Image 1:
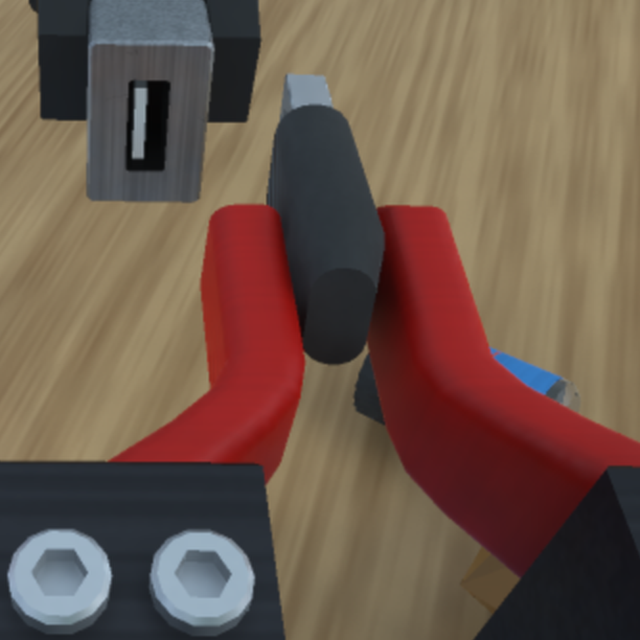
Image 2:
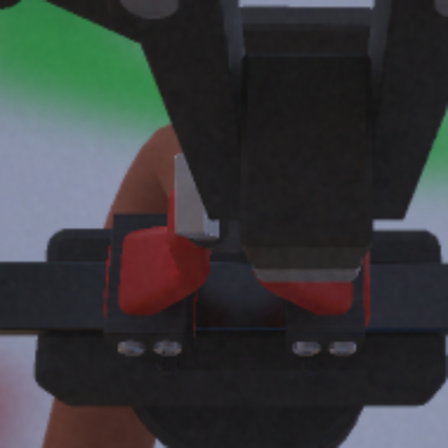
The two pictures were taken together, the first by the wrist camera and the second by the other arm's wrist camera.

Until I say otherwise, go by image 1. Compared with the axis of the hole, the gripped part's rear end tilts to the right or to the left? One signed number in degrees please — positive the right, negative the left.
-3

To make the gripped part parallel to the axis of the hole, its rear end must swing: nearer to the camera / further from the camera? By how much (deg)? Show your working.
If it were straight, the gripped part would be seen about 30° from end-on
It's seen about 23° from end-on
Its rear end leans 30 - 23 = 7° nearer to the camera, so its tip points further from the camera
Answer: Further, 7°
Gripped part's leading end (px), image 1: x=298, y=123
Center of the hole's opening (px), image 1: x=147, y=127
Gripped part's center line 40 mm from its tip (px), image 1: x=336, y=309
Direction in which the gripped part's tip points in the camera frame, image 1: [0.11, -0.52, 0.84]
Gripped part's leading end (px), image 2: x=190, y=194
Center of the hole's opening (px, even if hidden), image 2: x=306, y=206
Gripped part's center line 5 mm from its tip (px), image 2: x=197, y=197
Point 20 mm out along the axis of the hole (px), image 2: x=306, y=231
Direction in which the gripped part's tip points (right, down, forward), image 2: [-0.08, -0.04, -1.00]
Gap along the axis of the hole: 3.3 mm
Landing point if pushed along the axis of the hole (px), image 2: x=187, y=189
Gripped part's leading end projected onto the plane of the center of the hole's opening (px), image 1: x=294, y=110

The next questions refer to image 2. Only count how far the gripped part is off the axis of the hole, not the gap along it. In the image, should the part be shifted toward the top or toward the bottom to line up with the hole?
Toward the bottom

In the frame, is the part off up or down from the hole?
up

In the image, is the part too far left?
Yes
